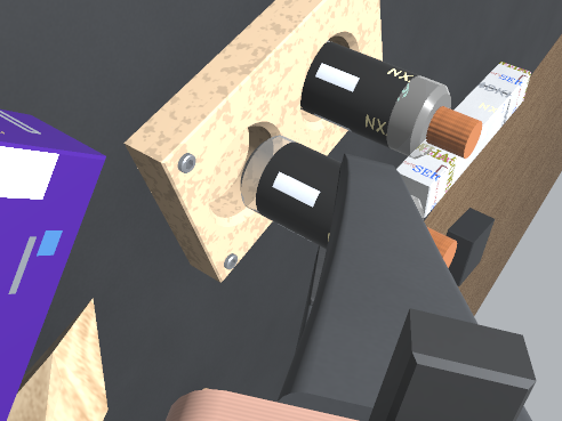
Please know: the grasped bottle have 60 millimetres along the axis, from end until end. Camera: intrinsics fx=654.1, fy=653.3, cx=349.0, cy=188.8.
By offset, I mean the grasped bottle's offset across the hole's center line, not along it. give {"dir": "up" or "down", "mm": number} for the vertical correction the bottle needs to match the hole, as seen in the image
{"dir": "down", "mm": 3.1}

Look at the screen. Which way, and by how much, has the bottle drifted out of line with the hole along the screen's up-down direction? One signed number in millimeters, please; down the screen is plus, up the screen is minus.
-3.1 mm

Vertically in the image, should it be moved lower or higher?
Lower

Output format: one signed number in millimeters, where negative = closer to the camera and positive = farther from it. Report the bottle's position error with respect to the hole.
5.5

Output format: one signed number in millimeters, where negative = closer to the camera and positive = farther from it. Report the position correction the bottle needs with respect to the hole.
-5.5

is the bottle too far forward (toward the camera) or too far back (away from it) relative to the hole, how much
too far back, 5.5 mm
